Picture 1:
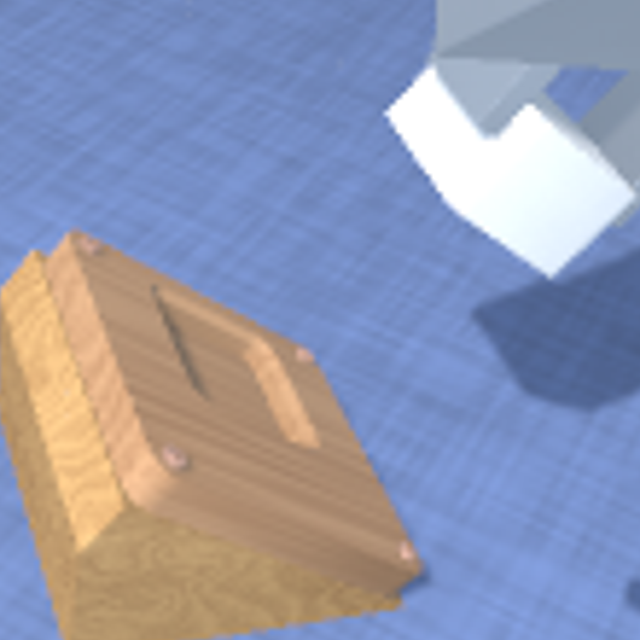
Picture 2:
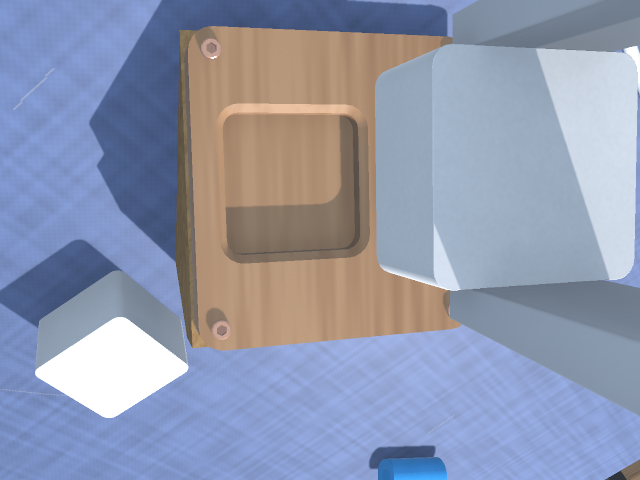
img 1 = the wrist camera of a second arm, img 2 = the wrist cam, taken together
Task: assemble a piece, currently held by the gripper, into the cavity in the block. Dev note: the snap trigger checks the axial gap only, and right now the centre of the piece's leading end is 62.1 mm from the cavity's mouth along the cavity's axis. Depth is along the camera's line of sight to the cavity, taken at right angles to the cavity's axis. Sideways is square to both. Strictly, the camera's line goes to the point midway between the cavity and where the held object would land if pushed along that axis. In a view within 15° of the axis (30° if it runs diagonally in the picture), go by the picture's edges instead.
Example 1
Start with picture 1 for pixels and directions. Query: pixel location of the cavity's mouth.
[235, 366]
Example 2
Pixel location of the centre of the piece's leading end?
[469, 195]
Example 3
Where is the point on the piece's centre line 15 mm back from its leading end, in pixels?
[527, 136]
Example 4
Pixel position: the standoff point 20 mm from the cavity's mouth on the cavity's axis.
[296, 302]
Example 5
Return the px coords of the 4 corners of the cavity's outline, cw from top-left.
[154, 286], [265, 343], [317, 447], [201, 394]
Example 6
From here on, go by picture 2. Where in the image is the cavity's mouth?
[295, 183]
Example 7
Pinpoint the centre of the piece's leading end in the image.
[466, 171]
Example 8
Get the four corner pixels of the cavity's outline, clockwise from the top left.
[223, 111], [360, 112], [363, 249], [228, 256]
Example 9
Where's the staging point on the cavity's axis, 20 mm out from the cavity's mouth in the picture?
[318, 182]
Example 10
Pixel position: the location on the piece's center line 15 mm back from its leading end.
[516, 169]
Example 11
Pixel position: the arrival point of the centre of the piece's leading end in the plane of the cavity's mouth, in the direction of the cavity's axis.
[347, 177]
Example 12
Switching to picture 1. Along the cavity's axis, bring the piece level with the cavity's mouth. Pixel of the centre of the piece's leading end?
[259, 411]
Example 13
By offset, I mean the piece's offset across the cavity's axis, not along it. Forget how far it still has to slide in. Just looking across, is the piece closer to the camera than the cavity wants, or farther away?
closer
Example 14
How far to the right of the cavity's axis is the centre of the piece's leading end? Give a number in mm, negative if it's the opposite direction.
10.3
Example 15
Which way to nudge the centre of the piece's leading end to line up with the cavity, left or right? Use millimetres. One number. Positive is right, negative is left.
-10.3
